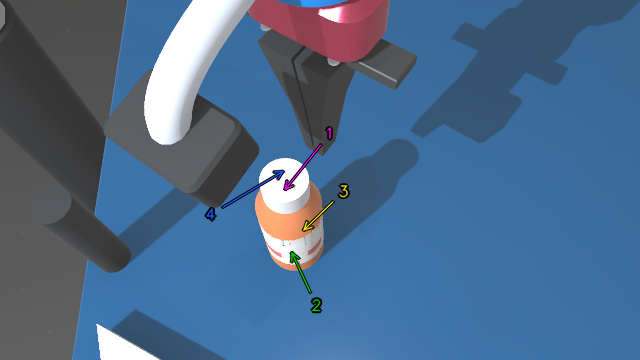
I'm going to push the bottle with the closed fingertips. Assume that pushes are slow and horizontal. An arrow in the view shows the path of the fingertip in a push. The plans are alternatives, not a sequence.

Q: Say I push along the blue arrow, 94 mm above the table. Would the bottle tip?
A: Yes

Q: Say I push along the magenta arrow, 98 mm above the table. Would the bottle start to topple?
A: Yes.
